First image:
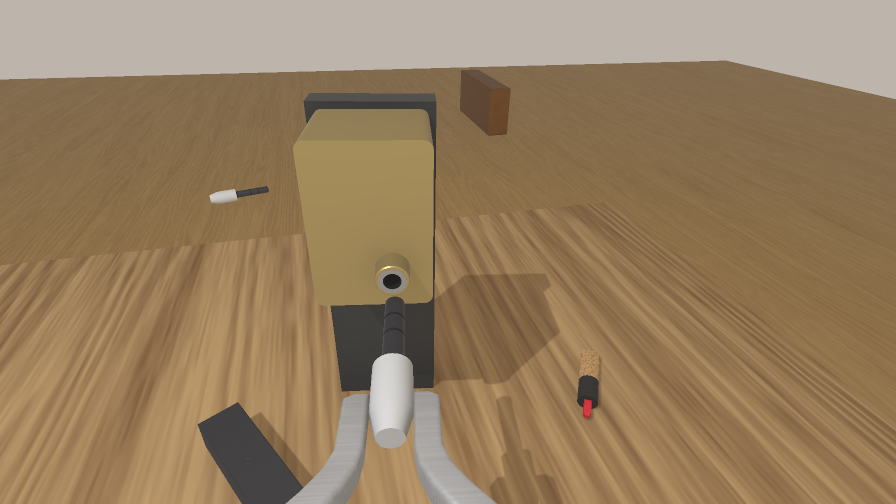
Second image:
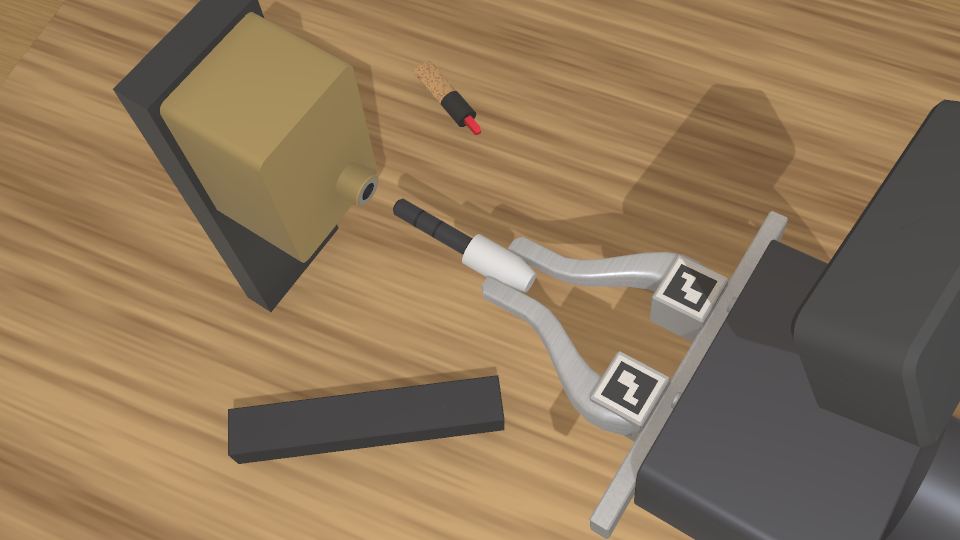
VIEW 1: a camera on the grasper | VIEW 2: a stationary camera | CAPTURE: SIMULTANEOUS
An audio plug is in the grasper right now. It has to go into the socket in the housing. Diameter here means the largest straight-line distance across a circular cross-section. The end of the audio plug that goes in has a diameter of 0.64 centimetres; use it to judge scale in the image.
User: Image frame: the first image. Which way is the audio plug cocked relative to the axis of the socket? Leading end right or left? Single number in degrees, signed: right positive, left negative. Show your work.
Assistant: Leading end at (395, 302)
50 mm back along its center line: (390, 428)
If it were straight, that would be at (390, 428)
The difference has a component of 0.1 px left
At about 4.19 px/mm, that's 0.1 / 4.19 = 0.0 mm
Its tail end leans asin(0.0 / 50) = 0° that way
So: 0
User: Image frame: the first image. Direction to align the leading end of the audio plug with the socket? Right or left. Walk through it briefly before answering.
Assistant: Leading end at (395, 302), socket at (392, 281)
Gap along the axis ≈ 11.0 mm
Pushed straight in, it lands at (395, 283)
Its miss has a component of 3.4 px right
Scale that way ≈ 2.88 px/mm
Offset = 3.4 / 2.88 = 1.2 mm
So: left
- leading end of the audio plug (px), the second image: (396, 205)
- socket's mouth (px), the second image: (368, 191)
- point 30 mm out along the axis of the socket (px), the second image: (441, 234)
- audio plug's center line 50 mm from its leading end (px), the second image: (523, 278)
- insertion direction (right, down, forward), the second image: [-0.84, -0.49, 0.25]
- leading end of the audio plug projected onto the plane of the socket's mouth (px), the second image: (370, 190)
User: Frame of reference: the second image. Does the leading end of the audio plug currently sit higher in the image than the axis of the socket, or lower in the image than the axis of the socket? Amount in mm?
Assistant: higher, 0.8 mm
